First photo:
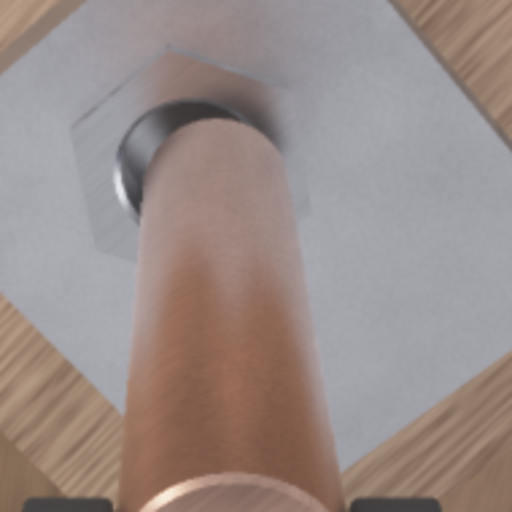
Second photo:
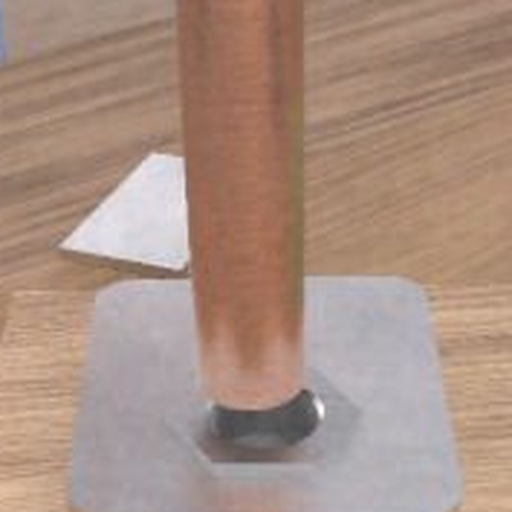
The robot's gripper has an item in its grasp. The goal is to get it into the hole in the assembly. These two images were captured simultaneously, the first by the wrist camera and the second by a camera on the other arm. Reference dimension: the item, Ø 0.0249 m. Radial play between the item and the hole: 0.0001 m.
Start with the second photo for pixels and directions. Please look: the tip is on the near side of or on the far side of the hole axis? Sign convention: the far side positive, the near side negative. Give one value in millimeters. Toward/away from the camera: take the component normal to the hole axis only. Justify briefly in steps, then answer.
The second photo: tip at (250, 376), hole at (264, 412)
The first photo: tip at (216, 189), hole at (192, 172)
Let g be the gap along the axis, d the offset away from the second photo's camera, and s the offset to the right in the second photo
s ≈ -3.0 mm
In the second photo it looks 8.0 mm out along the axis: 0.81 g + 0.58 d = 8.0
In the first photo it looks 4.0 mm across the axis (right is positive): 0.62 d - 0.78 s = 4.0
Solving: g = 8.0 mm, d = 2.7 mm
So: 2.7

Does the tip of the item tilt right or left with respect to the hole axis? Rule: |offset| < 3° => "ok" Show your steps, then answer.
Tip at (250, 376)
50 mm back along its center line: (244, 182)
If it were straight, that would be at (250, 178)
The difference has a component of 5.3 px left
At about 4.83 px/mm, that's 5.3 / 4.83 = 1.1 mm
Its back end leans asin(1.1 / 50) = 1° that way, so its tip points right
So: ok

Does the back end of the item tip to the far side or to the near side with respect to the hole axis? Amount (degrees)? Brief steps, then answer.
If it were straight, the item would be seen about 56° from end-on
It's seen about 53° from end-on
Its back end leans 56 - 53 = 3° to the near side, so its tip points to the far side
So: 3° to the near side

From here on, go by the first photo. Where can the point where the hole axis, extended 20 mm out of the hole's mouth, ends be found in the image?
(193, 215)

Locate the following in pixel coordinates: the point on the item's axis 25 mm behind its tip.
(218, 239)

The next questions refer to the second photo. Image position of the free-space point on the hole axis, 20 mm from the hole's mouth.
(264, 338)

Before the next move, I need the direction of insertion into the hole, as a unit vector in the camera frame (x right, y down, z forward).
[0.08, 0.81, 0.58]

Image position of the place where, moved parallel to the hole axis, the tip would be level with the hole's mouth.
(251, 405)

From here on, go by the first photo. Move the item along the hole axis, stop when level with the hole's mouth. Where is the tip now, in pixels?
(215, 173)
